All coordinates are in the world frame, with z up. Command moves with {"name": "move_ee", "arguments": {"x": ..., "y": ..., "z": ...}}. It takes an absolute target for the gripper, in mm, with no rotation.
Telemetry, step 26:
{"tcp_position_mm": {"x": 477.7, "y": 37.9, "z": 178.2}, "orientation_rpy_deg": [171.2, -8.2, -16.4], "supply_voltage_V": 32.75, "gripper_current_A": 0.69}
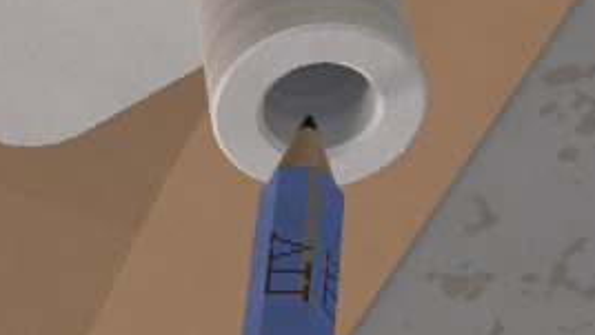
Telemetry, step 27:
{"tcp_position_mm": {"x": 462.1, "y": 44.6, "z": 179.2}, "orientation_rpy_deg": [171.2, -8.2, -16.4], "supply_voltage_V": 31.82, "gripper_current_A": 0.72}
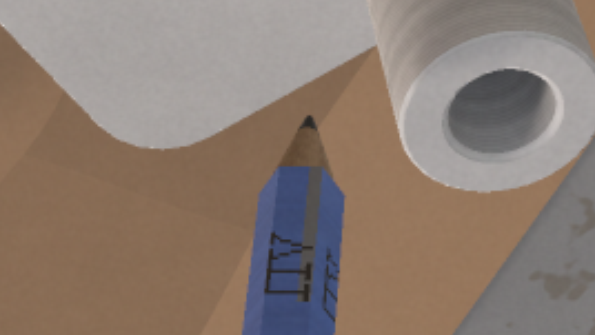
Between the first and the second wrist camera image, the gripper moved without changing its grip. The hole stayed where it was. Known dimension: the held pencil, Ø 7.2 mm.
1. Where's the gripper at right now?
{"x": 462.1, "y": 44.6, "z": 179.2}
